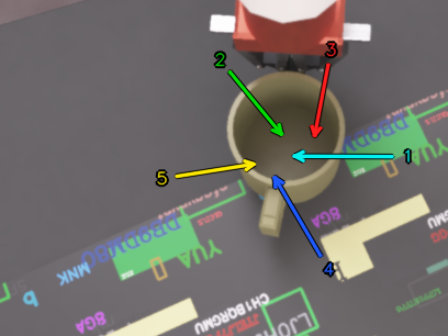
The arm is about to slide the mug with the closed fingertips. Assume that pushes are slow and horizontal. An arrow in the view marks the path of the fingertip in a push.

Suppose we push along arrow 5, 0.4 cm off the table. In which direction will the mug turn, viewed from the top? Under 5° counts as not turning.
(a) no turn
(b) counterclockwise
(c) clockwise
a
